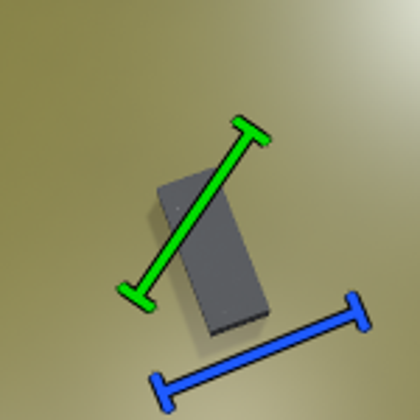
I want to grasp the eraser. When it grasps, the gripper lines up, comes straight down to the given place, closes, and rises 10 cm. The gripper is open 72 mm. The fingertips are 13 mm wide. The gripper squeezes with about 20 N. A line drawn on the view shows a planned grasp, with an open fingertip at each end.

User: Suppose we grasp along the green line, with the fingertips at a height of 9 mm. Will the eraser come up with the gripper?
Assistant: Yes
